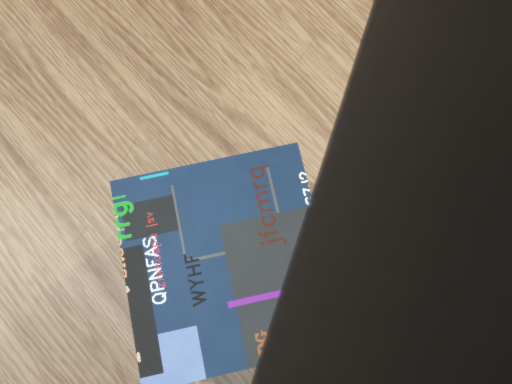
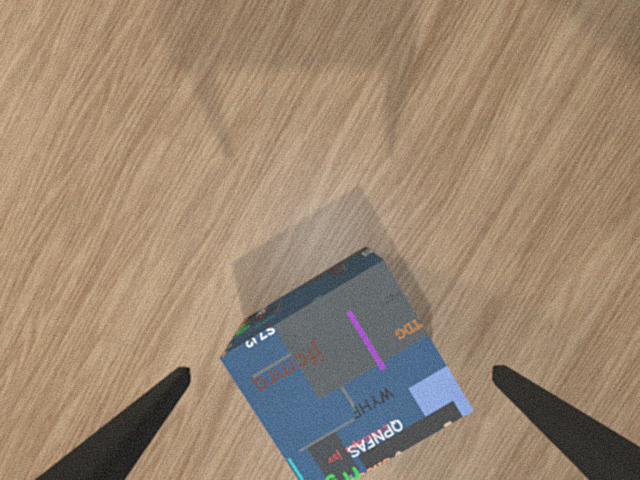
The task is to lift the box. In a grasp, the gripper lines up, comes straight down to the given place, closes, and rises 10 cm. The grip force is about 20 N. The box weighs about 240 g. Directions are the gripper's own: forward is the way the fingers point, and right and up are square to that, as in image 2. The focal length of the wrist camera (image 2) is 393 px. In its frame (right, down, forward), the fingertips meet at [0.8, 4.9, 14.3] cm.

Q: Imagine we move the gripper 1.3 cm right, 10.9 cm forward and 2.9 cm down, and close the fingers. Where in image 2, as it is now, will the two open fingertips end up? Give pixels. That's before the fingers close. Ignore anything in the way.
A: [265, 346] and [435, 345]

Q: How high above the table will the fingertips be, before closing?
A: 5.9 cm

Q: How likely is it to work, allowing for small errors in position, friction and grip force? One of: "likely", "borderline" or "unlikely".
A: unlikely
